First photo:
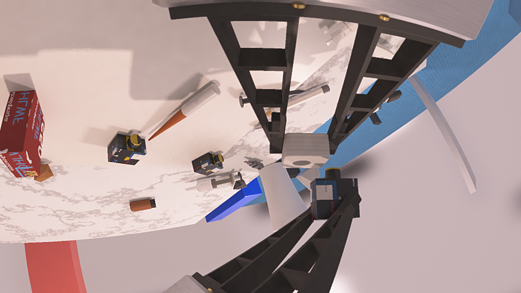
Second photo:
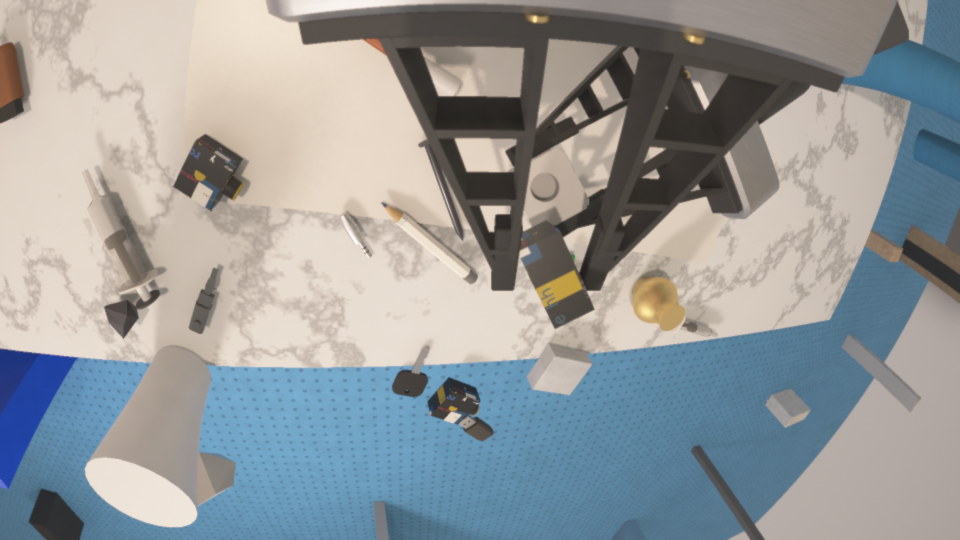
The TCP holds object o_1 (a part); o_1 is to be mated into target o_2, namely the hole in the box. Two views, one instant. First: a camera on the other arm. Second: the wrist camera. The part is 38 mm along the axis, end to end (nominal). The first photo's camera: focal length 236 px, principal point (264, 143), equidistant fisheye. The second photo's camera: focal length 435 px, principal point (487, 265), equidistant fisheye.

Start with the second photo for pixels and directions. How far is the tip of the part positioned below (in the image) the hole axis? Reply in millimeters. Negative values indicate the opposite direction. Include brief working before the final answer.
Tip at (541, 258), hole at (544, 187)
Gap along the axis ≈ 0.2 mm
Pushed straight in, it lands at (541, 258)
Its miss has a component of 71.2 px toward the bottom of the picture
Scale that way ≈ 2.27 px/mm
Offset = 71.2 / 2.27 = 31.4 mm
So: 31.4
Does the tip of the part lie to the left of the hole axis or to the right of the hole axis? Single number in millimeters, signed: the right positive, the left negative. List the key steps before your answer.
Tip at (541, 258), hole at (544, 187)
Gap along the axis ≈ 0.2 mm
Pushed straight in, it lands at (541, 258)
Its miss has a component of 2.0 px to the left
Scale that way ≈ 2.26 px/mm
Offset = 2.0 / 2.26 = 0.9 mm
So: -0.9
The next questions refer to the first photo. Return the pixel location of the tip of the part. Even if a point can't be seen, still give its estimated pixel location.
(332, 169)
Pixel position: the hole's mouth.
(301, 163)
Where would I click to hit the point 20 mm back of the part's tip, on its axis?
(334, 195)
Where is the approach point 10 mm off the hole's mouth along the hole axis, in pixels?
(302, 177)
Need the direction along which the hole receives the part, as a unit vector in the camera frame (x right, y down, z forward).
[0.01, -0.93, 0.35]
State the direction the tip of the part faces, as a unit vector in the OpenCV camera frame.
[0.01, -0.93, 0.35]
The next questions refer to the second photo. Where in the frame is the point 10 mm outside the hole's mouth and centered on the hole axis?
(548, 188)
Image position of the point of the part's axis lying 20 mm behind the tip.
(549, 269)
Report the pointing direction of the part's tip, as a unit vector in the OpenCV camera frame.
[-0.03, -0.23, 0.97]
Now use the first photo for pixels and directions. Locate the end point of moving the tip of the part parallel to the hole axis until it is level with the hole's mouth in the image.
(332, 169)
